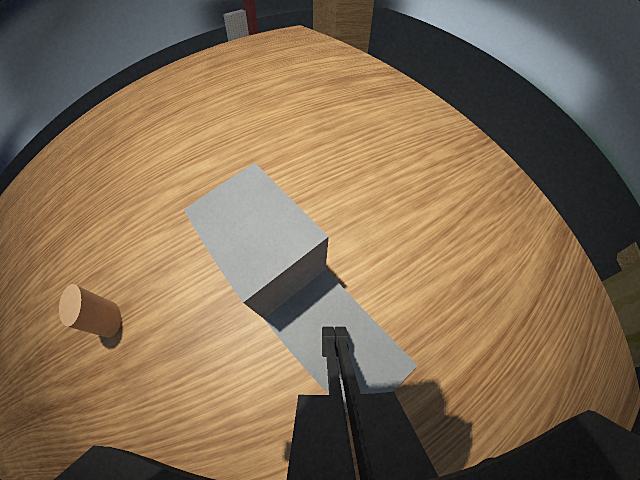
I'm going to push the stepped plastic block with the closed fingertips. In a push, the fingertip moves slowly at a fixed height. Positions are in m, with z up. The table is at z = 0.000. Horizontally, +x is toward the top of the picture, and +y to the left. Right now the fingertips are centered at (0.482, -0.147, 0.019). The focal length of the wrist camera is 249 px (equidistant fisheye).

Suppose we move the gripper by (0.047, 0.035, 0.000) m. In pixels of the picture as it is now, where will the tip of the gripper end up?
(281, 266)

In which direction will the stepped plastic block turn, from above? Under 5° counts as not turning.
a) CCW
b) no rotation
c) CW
b

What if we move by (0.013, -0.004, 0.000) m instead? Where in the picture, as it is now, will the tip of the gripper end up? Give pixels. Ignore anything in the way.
(339, 315)

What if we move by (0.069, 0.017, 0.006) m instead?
(308, 232)

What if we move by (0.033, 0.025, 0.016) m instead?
(292, 277)
